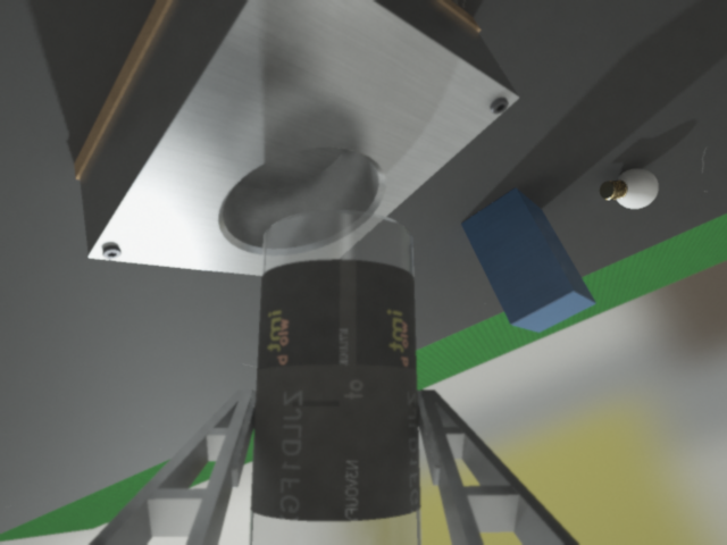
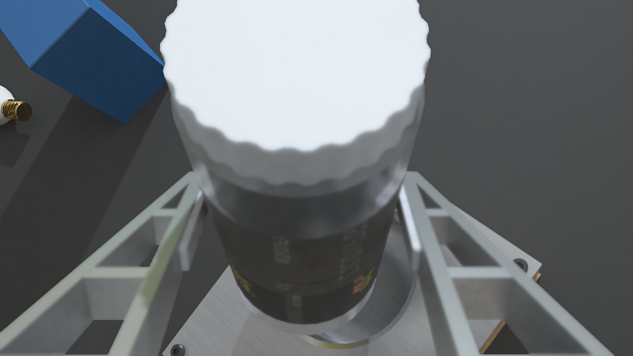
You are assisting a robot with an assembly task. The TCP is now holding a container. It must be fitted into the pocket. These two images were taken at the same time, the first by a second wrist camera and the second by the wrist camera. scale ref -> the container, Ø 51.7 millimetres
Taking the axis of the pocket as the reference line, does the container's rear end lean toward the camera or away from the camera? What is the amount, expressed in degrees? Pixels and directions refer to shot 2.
Toward, 11°

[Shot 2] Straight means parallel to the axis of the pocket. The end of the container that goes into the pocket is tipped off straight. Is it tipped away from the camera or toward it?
away

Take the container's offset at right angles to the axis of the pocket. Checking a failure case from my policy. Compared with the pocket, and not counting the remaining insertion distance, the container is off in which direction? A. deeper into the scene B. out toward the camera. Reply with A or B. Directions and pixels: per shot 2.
A

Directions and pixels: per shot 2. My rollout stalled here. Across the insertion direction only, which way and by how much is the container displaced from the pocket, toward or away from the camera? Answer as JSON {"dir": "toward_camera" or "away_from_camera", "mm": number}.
{"dir": "away_from_camera", "mm": 6.6}

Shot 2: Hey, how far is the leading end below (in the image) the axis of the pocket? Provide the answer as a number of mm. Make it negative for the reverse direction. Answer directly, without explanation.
+4.6

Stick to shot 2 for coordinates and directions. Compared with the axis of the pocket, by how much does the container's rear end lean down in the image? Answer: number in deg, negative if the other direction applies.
-19

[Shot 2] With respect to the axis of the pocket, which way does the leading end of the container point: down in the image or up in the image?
Down
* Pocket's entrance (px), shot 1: (305, 208)
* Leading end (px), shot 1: (338, 235)
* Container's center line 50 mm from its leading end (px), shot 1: (337, 380)
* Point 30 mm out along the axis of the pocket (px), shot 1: (329, 278)
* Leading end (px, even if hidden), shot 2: (306, 266)
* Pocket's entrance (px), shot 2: (338, 266)
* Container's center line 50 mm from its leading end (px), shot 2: (303, 206)
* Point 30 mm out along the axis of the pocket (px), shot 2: (314, 255)
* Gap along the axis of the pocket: 15.6 mm
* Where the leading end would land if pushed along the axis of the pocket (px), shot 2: (318, 270)
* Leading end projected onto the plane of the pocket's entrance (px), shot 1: (325, 200)
